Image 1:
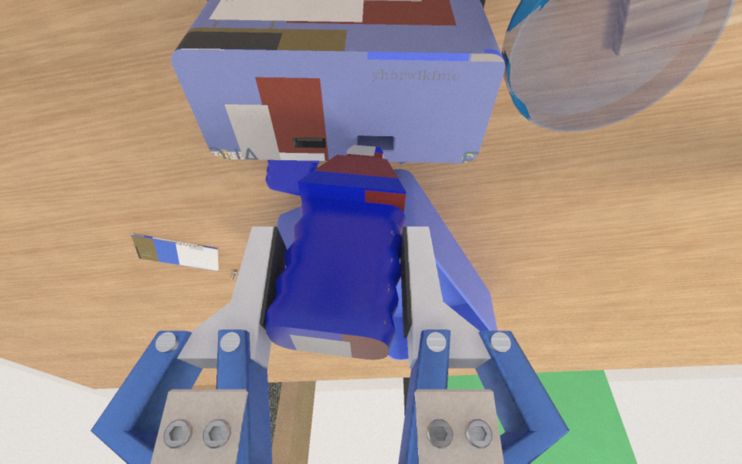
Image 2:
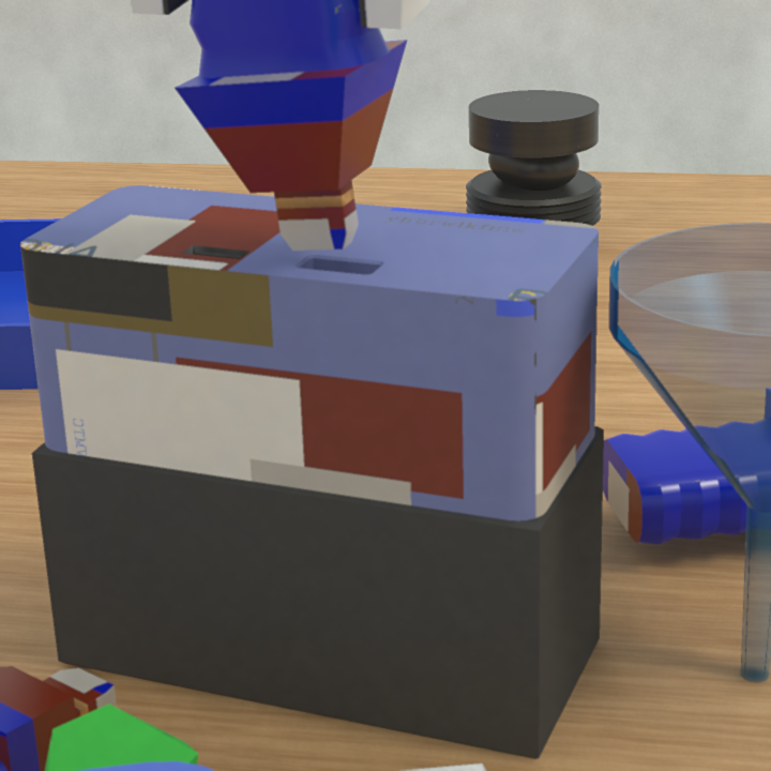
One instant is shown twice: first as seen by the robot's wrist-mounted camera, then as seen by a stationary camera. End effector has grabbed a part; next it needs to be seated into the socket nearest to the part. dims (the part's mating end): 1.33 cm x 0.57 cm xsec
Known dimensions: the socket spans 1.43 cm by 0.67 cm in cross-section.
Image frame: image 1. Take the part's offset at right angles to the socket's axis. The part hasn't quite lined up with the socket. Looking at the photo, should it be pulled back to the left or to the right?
It should be pulled back to the right.
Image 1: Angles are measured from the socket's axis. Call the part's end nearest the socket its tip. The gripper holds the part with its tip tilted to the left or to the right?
The tip is tilted to the right.
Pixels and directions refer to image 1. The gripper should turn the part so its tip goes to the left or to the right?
So the tip goes to the left.
